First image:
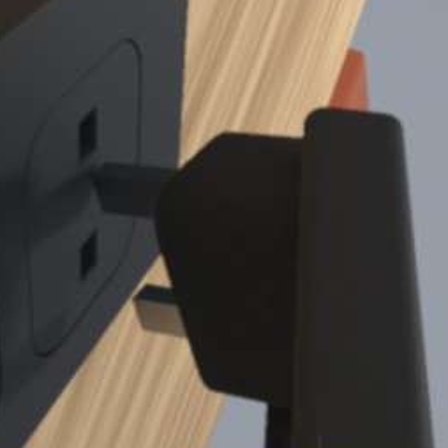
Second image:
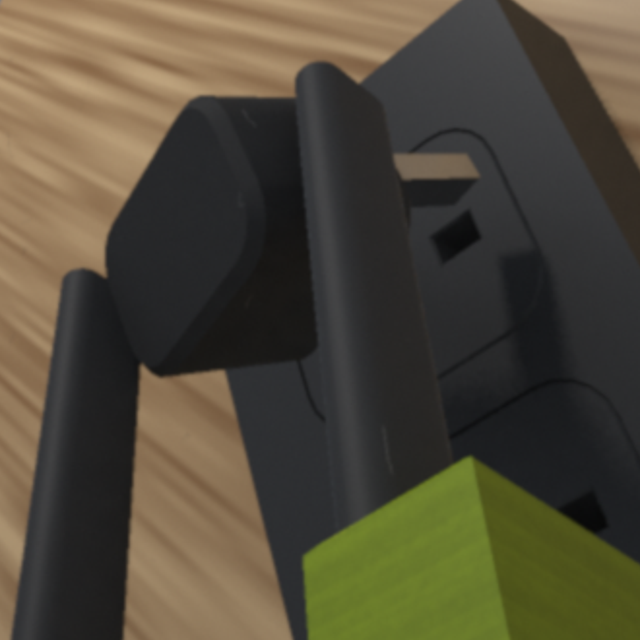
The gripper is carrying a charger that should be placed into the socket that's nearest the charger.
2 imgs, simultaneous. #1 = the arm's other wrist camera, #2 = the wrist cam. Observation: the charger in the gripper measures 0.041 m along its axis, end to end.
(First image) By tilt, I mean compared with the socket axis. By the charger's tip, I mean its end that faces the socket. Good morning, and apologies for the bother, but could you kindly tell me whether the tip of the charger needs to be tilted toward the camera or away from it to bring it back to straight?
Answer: Toward

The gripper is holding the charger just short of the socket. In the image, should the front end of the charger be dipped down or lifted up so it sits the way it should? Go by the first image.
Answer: up

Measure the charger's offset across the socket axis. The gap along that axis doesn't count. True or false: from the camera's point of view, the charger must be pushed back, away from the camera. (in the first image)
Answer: False

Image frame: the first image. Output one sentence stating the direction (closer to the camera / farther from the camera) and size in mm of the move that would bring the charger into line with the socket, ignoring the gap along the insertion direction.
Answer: Move it 7 mm closer to the camera.

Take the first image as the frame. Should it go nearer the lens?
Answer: Yes

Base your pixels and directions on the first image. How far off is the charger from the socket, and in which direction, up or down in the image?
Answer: 5 mm down

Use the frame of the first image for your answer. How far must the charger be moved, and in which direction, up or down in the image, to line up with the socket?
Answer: 5 mm up

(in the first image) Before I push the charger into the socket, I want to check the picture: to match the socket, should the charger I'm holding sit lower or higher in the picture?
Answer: higher
